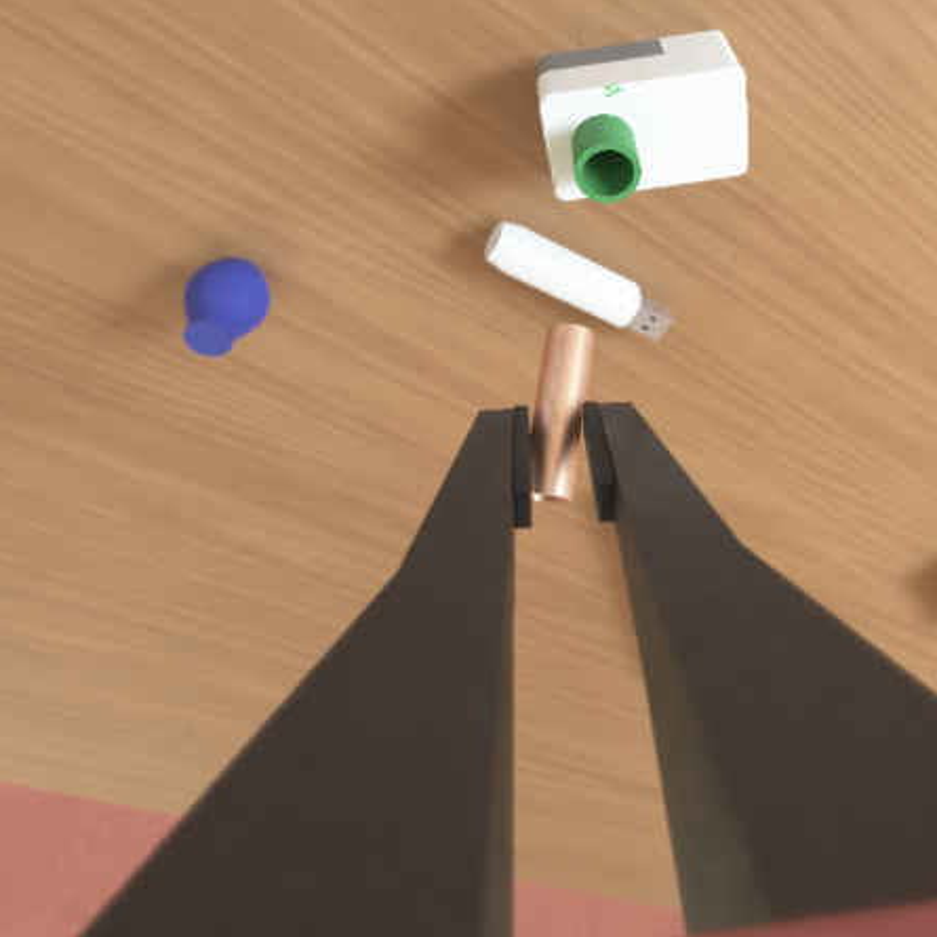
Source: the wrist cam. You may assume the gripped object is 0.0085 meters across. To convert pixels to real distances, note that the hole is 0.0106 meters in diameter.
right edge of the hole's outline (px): (634,170)
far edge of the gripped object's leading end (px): (575,340)
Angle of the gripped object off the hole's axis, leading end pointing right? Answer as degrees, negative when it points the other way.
13
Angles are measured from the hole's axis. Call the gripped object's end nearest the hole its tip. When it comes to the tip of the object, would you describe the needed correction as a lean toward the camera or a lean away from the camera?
Away
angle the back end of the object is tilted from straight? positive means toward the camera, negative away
-31°
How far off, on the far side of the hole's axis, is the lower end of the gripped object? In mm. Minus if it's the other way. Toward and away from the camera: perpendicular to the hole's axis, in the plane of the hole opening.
12
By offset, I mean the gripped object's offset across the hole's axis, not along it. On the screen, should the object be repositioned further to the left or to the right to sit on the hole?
It should be repositioned further to the right.
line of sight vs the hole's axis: 28°
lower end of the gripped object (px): (570,332)
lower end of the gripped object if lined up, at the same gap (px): (624,272)
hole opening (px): (608,173)
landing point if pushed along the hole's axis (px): (563,227)
